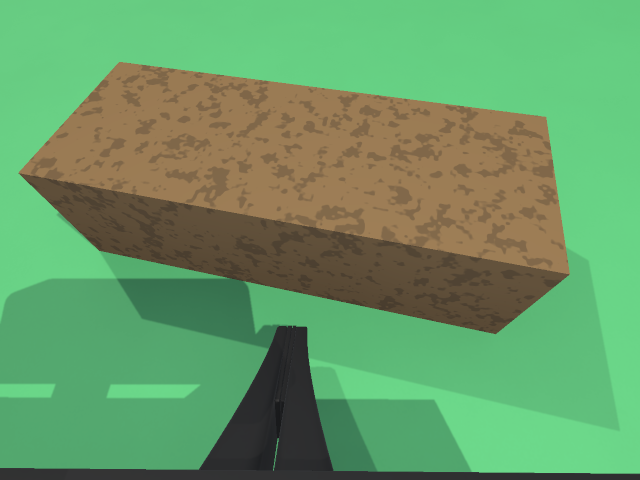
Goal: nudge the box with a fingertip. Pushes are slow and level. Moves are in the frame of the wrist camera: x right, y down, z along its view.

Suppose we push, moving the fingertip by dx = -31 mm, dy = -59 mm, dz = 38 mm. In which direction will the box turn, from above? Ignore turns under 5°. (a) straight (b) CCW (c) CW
c

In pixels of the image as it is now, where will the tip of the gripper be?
(222, 164)

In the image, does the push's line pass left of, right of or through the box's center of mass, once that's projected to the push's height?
Left of it
